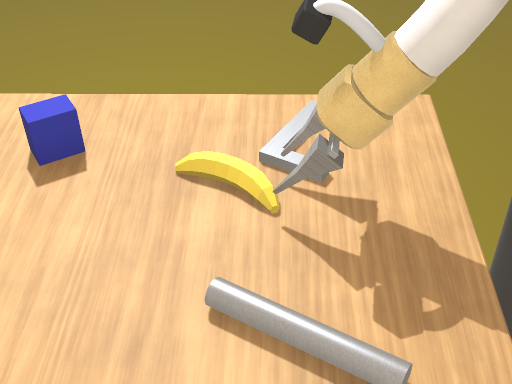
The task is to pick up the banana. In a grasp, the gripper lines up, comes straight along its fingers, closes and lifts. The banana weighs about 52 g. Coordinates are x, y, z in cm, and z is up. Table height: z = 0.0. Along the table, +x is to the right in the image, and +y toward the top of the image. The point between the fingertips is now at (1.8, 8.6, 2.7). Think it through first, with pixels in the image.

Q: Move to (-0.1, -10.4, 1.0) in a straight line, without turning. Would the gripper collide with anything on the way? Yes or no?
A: Path of the gripper's tip: (278, 173) to (260, 339)
Height above the table: 2.7 cm to 1.0 cm
After 12.4 cm, a finger hits the steel rod at (261, 297).
Answer: Yes
